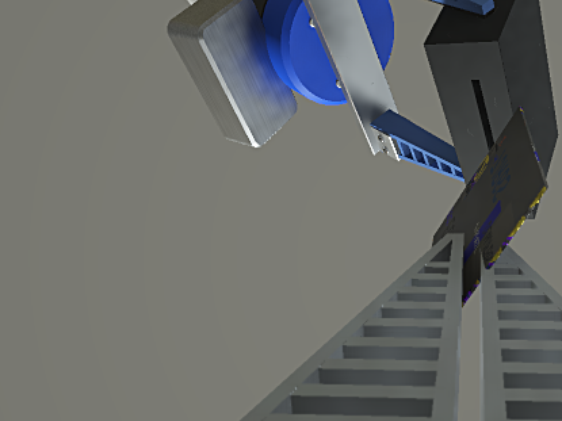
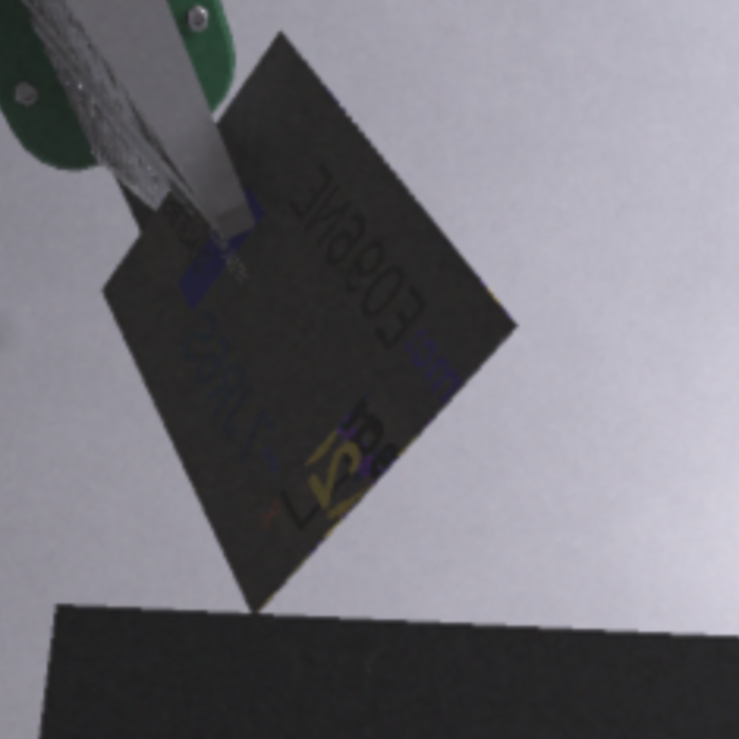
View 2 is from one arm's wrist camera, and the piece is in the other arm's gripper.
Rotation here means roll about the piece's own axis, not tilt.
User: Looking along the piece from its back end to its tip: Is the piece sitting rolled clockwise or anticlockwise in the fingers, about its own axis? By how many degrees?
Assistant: Clockwise, 32°

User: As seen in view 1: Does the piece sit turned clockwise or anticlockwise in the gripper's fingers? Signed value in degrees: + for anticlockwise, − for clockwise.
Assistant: -32
